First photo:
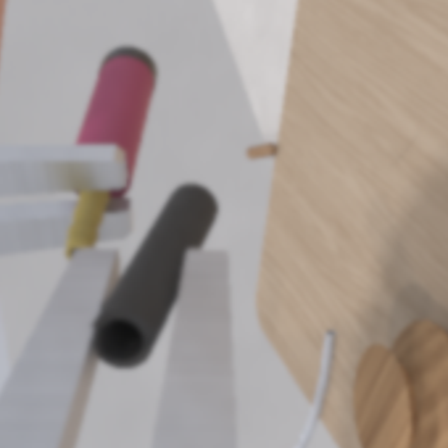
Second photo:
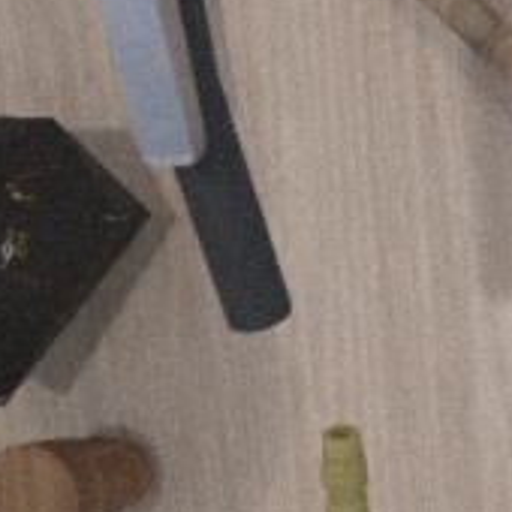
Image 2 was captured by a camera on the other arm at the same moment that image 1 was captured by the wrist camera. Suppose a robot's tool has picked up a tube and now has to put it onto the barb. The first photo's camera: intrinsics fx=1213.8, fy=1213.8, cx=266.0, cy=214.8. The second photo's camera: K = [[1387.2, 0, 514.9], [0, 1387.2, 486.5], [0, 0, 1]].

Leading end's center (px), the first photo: [193, 206]
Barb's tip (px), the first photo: [77, 254]
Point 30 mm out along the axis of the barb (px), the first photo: [49, 352]
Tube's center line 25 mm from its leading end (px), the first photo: [163, 262]
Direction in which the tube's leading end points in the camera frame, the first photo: [0.14, -0.36, 0.92]
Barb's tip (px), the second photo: [341, 432]
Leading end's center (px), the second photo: [260, 316]
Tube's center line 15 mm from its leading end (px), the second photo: [227, 218]
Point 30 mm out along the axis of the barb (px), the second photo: [323, 200]
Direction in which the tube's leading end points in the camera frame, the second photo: [0.19, 0.80, 0.56]
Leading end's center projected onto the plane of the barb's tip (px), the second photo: [265, 358]
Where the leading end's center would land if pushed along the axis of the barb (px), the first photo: [195, 189]
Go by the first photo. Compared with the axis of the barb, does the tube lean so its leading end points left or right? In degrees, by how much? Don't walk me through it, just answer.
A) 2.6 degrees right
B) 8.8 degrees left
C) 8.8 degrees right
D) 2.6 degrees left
C
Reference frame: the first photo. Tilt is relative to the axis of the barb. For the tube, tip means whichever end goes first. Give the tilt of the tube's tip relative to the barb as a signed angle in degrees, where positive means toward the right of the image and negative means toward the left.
+8.8°
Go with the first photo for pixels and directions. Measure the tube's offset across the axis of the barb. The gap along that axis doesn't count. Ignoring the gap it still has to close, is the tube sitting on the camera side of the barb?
Yes
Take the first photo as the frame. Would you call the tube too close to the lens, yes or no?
Yes
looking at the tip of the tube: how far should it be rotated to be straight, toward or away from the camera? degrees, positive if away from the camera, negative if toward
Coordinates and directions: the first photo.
-8.4°
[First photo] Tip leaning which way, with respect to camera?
Away from the camera.
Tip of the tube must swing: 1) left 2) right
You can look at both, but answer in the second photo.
1
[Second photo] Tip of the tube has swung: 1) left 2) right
2
